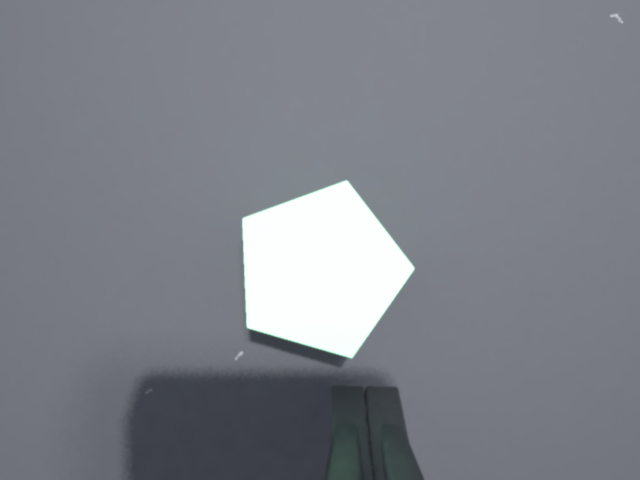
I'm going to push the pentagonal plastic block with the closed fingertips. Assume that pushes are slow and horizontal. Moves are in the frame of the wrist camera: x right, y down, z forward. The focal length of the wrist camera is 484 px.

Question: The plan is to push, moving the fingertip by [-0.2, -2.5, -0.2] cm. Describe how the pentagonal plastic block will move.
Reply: It slides, and turns counterclockwise by about 10° (seen from above).
